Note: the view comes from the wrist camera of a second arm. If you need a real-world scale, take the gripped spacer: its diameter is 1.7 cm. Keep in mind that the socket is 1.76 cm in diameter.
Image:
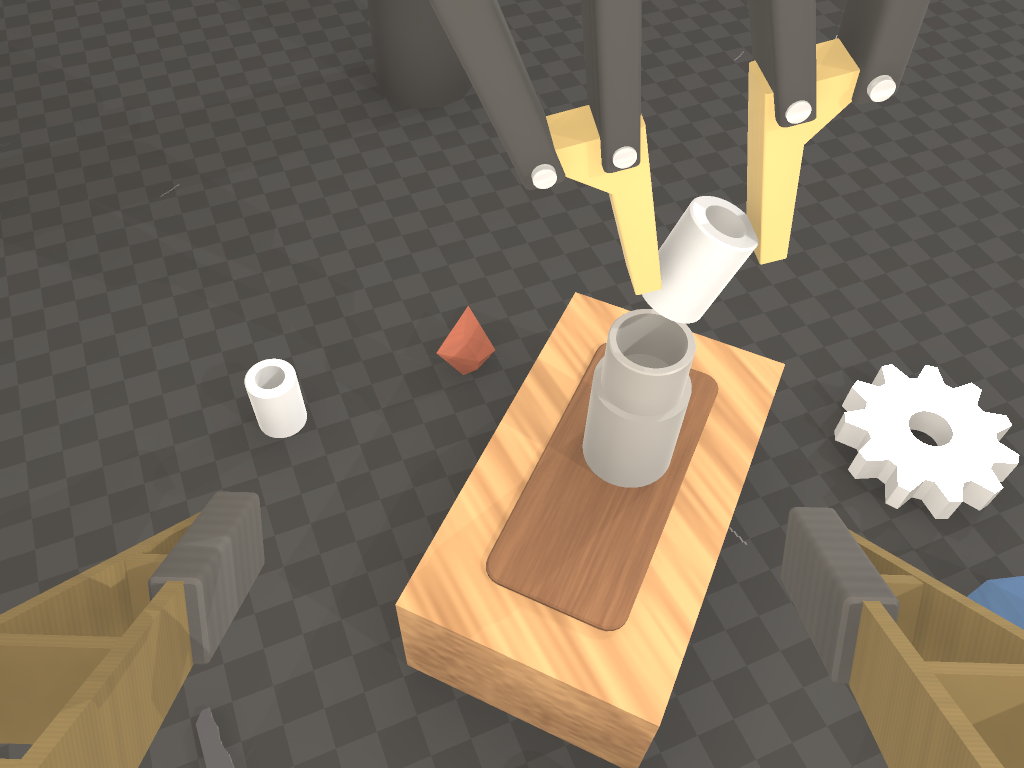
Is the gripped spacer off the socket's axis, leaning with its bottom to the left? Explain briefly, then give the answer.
Bottom at (671, 295)
20 mm back along its center line: (716, 234)
If it were straight, that would be at (687, 231)
The difference has a component of 29.7 px to the right
At about 4.68 px/mm, that's 29.7 / 4.68 = 6.3 mm
Its rear end leans asin(6.3 / 20) = 18° that way, so its bottom points to the left
=> yes
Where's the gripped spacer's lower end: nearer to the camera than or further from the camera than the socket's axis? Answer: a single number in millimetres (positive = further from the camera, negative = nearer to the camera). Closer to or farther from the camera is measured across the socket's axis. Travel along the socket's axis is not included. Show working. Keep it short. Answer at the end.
Bottom at (671, 295), socket at (652, 340)
Gap along the axis ≈ 13.2 mm
Pushed straight in, it lands at (662, 333)
Its miss has a component of 9.3 px further from the camera
Scale that way ≈ 3.05 px/mm
Offset = 9.3 / 3.05 = 3.0 mm
=> 3.0
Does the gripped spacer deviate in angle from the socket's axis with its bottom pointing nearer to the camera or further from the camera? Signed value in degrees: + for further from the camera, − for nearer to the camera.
-8
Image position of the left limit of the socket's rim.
(616, 332)
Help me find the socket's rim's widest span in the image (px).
73
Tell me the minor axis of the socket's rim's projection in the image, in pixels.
54
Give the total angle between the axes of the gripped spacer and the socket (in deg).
20
